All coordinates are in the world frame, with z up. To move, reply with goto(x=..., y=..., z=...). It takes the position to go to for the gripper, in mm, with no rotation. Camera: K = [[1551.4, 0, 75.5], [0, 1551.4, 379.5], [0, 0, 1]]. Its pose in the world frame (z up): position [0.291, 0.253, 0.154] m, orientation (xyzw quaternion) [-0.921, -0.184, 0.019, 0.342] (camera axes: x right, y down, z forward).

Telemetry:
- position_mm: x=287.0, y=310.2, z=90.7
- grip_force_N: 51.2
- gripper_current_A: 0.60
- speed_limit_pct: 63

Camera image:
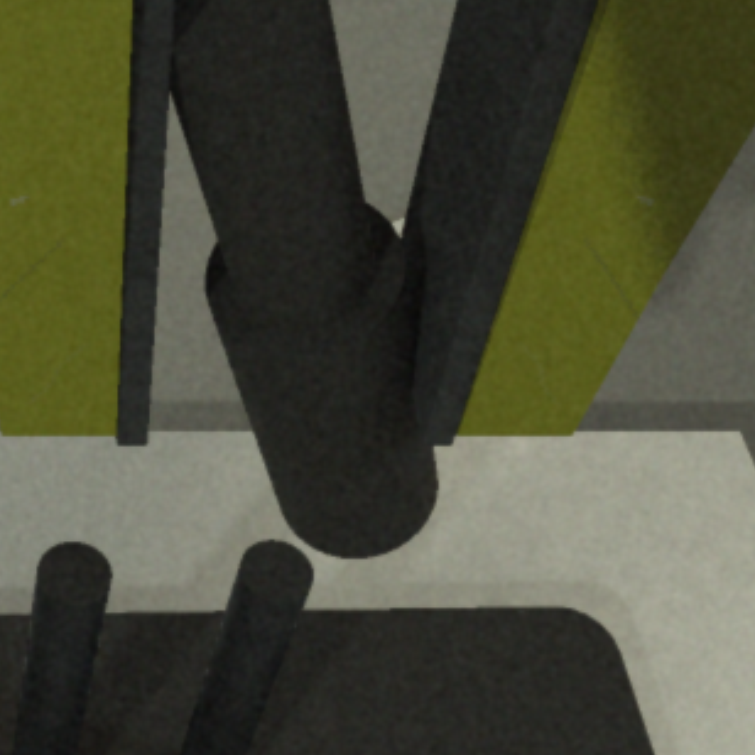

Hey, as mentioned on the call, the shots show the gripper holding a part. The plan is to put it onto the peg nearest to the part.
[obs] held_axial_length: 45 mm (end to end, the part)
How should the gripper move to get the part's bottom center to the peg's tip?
goto(x=284.0, y=309.8, z=79.7)

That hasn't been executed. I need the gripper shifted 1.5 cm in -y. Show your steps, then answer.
Now at x=287.0, y=310.2, z=90.7
Move by x=0.0, y=-15.0, z=0.0
x: 287.0 + 0.0 = 287.0
y: 310.2 - 15.0 = 295.2
z: 90.7 + 0.0 = 90.7
=> goto(x=287.0, y=295.2, z=90.7)

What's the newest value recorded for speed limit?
63%
